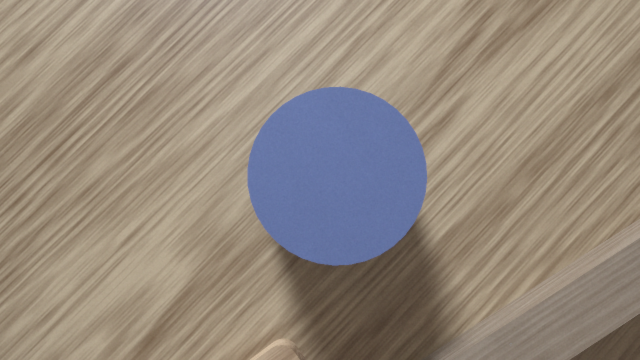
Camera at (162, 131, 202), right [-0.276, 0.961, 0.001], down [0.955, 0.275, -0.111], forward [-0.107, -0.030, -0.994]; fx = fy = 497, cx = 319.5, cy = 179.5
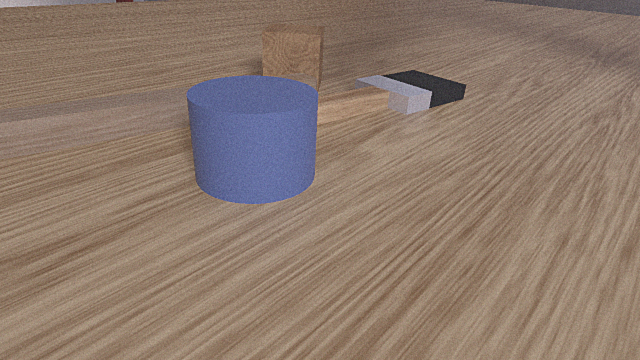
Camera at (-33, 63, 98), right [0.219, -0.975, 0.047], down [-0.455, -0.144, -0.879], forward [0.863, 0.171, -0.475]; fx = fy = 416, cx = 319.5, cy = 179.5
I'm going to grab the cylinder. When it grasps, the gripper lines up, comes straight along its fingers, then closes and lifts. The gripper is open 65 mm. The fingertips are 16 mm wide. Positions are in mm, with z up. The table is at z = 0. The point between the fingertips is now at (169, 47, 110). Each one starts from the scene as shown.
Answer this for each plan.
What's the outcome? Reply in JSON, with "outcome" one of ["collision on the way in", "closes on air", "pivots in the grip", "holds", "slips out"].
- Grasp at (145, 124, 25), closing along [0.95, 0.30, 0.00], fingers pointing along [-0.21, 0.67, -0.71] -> {"outcome": "holds"}
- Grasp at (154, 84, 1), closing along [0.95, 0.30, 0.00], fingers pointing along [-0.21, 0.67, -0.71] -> {"outcome": "collision on the way in"}
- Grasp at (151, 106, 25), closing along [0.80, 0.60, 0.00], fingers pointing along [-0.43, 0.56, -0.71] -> {"outcome": "slips out"}
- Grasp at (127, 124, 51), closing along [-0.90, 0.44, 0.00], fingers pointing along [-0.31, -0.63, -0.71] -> {"outcome": "closes on air"}
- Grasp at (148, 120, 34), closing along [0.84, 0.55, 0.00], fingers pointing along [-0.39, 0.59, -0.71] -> {"outcome": "holds"}
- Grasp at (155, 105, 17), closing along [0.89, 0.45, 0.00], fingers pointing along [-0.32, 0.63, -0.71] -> {"outcome": "slips out"}
